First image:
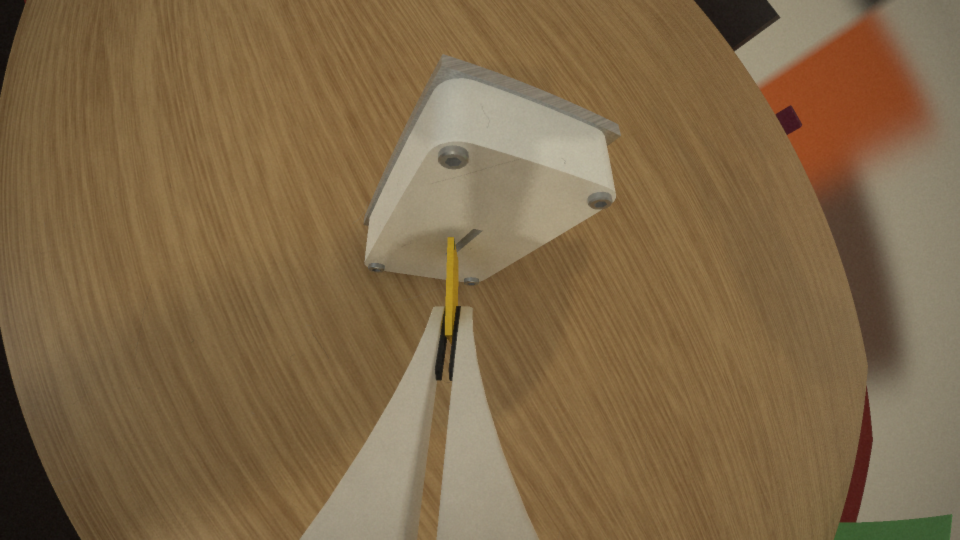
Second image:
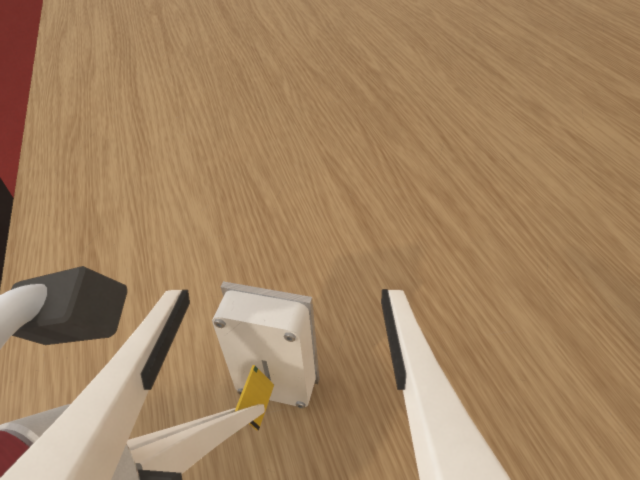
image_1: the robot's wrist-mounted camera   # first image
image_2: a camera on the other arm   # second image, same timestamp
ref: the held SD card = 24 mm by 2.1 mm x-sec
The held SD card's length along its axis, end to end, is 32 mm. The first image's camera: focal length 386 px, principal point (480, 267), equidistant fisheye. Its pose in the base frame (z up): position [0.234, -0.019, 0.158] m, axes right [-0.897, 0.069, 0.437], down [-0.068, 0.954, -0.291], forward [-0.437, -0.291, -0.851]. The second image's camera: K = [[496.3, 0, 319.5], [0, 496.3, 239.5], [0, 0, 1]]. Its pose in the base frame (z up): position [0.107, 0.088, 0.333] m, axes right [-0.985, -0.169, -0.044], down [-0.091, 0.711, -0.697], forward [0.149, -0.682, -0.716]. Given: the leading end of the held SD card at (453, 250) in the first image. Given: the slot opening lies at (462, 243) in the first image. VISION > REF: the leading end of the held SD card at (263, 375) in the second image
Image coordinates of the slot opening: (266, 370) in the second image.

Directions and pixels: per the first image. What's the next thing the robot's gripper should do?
Twist the held SD card 27 degrees clockwise, as seen from its rear end. Move the held SD card 3.0 mm right and 2.6 mm to the near side. Then slide it straight in.
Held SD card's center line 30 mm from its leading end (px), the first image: (451, 335)
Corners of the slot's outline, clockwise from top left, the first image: (444, 254), (473, 228), (483, 230), (453, 255)
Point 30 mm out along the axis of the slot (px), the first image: (461, 329)
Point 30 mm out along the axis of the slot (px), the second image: (250, 413)
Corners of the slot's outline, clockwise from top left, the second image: (261, 359), (266, 360), (271, 380), (266, 379)
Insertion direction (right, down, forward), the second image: [0.25, -0.70, 0.67]
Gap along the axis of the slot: 1.7 mm
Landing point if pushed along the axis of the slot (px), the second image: (264, 372)
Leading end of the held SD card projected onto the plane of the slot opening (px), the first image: (453, 246)
